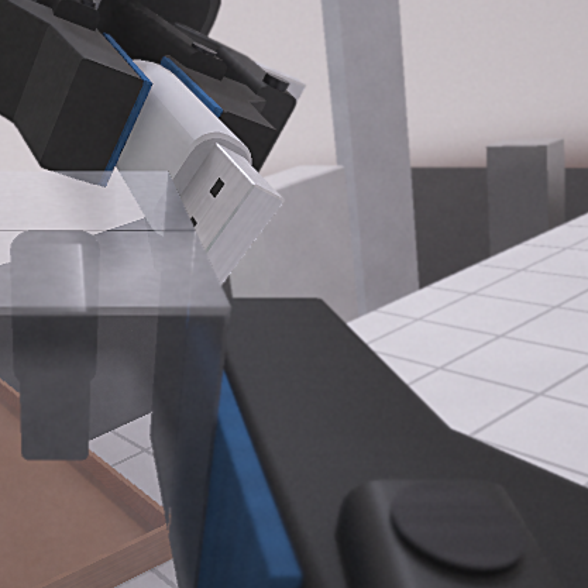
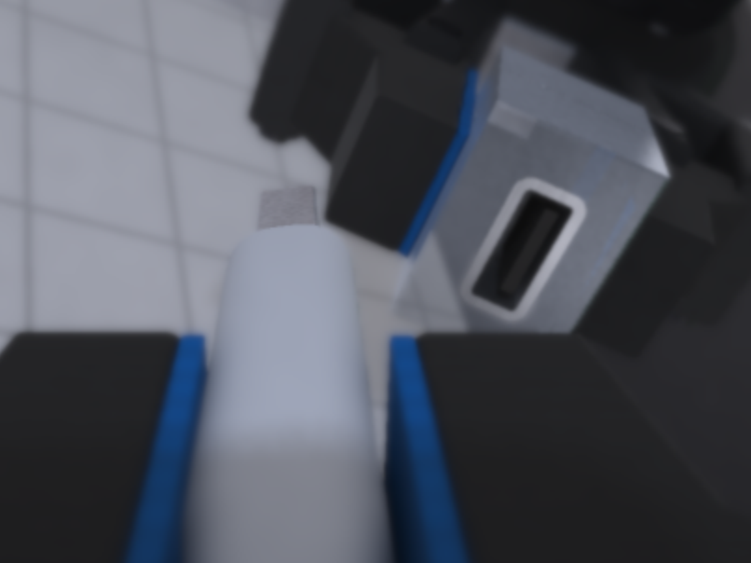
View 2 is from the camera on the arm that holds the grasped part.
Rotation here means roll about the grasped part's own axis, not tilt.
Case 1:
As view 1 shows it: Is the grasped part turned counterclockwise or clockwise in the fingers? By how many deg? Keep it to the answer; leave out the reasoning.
Clockwise, 8 deg
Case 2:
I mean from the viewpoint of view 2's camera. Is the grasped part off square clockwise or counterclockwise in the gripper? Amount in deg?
Counterclockwise, 8 deg
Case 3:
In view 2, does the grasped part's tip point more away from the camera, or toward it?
Away
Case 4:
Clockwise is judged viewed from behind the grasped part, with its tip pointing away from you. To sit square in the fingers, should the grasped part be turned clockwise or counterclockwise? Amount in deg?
Clockwise, 8 deg
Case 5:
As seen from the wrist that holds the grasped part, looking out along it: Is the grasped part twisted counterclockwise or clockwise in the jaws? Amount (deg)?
Counterclockwise, 8 deg
